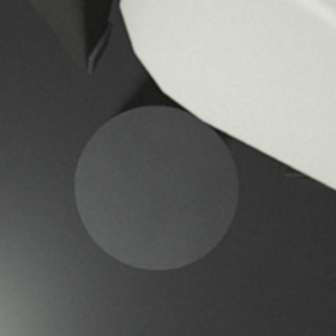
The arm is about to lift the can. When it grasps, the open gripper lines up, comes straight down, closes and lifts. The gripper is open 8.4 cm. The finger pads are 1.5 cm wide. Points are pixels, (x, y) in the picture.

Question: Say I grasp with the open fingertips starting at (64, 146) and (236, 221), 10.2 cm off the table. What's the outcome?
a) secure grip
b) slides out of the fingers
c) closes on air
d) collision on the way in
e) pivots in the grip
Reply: a
